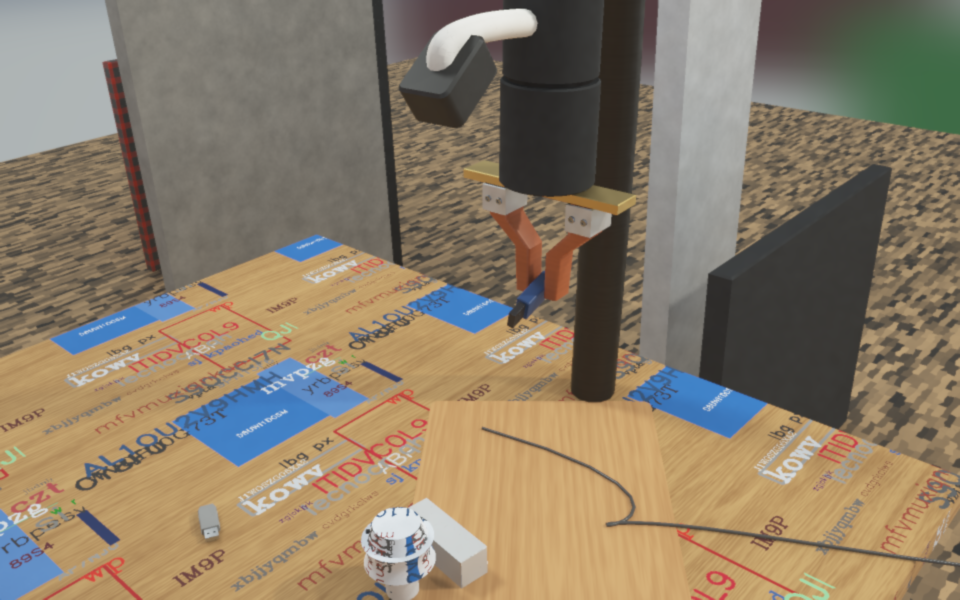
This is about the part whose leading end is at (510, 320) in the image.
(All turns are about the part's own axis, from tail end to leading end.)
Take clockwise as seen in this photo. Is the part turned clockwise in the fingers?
Yes
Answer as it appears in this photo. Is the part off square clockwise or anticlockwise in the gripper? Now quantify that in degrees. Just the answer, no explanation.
Clockwise, 16.7°
